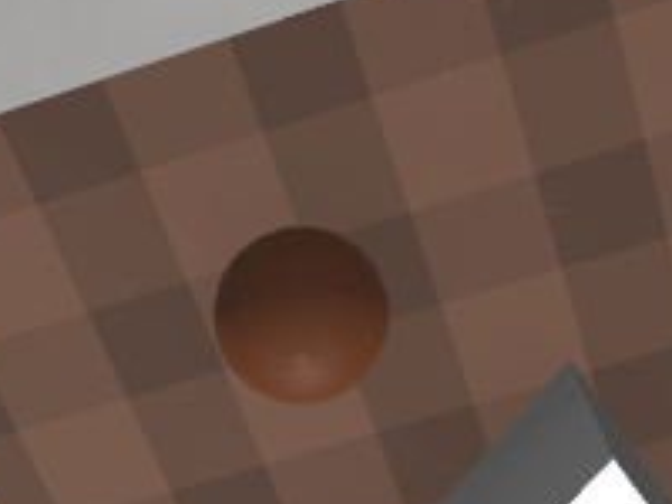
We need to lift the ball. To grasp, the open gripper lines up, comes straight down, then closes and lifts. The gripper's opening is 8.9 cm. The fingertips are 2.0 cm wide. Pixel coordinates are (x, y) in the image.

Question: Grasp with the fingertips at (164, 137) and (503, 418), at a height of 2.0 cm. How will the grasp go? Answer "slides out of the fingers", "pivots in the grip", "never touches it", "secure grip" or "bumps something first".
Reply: secure grip
